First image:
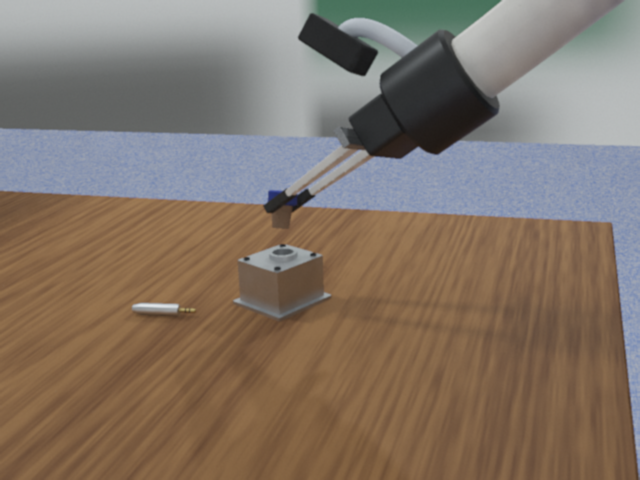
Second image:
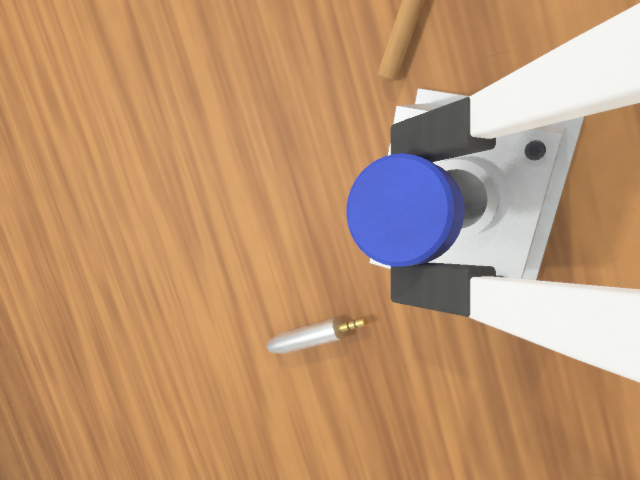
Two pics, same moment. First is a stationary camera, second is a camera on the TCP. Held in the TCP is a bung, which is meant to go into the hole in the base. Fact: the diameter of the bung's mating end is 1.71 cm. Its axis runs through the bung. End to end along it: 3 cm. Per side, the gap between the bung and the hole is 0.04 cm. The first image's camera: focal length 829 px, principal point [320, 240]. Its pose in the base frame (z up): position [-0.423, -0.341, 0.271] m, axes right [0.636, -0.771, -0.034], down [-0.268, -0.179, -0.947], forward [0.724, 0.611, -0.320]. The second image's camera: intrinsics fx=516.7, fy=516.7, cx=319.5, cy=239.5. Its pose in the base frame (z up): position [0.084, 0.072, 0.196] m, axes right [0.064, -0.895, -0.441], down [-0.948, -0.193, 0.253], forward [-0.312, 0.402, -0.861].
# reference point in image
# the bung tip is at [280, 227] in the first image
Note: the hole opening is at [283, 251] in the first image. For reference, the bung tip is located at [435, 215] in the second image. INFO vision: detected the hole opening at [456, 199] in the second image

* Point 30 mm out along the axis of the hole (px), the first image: [281, 217]
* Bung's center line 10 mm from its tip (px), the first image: [281, 215]
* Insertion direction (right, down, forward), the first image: [0.03, 0.95, 0.32]
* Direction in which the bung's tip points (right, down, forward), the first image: [-0.07, 0.99, 0.09]
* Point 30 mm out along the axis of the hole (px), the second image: [429, 222]
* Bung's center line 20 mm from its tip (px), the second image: [411, 212]
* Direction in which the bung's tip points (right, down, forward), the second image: [0.48, 0.00, 0.88]
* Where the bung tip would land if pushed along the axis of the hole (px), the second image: [453, 200]
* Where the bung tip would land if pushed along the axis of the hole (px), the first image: [281, 251]

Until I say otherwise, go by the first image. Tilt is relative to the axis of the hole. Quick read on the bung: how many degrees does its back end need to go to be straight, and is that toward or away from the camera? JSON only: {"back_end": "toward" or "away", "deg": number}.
{"back_end": "toward", "deg": 13}

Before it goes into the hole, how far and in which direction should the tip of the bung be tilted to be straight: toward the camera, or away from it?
13° away from the camera

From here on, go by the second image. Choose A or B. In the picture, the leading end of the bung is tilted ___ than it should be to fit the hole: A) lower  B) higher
A

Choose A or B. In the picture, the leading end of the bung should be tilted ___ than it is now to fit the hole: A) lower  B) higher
B
